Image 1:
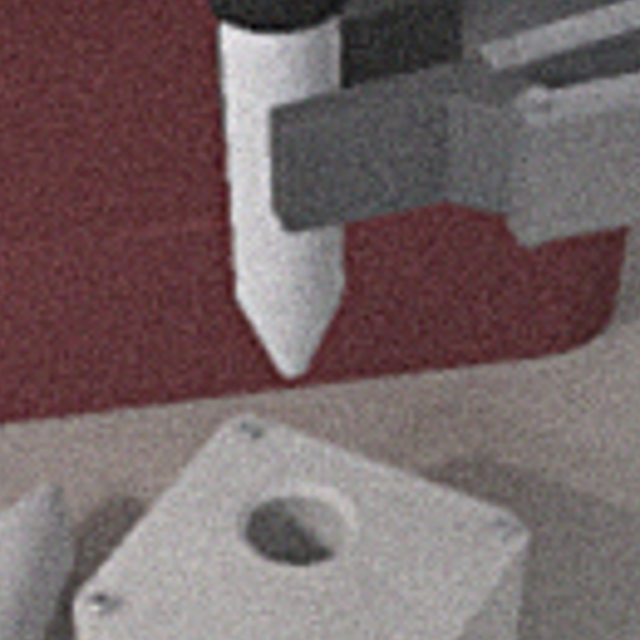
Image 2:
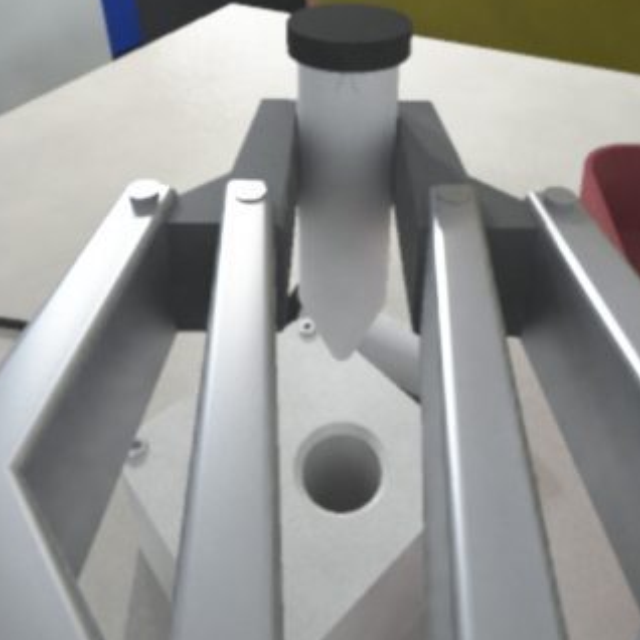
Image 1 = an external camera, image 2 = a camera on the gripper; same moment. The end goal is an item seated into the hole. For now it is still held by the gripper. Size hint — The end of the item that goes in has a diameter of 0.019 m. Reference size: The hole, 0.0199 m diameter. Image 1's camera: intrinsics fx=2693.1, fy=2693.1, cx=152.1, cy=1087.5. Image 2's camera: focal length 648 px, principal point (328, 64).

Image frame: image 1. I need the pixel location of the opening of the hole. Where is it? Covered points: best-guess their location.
(297, 522)
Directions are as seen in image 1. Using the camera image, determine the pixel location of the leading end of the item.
(293, 368)
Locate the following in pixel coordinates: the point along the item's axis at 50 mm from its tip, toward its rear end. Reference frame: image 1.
(283, 122)
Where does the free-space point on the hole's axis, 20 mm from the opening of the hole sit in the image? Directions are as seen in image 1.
(301, 441)
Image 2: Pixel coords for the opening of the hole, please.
(341, 466)
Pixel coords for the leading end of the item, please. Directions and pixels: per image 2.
(341, 352)
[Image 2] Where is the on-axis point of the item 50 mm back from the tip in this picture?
(346, 158)
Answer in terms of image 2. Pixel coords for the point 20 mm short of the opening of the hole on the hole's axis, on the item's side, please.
(338, 410)
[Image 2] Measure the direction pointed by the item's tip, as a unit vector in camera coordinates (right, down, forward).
[-0.01, 0.93, 0.37]
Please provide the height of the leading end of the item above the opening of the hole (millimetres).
37 mm
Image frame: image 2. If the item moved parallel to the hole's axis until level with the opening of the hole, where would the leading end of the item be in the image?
(346, 459)
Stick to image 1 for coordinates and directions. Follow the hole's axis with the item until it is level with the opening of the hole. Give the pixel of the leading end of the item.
(286, 520)
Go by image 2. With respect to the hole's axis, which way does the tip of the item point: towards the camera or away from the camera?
towards
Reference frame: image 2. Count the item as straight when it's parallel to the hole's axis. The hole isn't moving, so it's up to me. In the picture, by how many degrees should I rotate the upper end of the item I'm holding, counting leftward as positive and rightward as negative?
3°
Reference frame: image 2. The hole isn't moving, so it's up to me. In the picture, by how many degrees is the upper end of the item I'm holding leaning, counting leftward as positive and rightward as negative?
-3°
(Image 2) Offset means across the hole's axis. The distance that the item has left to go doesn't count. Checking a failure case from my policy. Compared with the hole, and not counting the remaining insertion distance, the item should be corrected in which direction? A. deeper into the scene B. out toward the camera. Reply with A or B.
B
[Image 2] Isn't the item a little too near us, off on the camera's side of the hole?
No
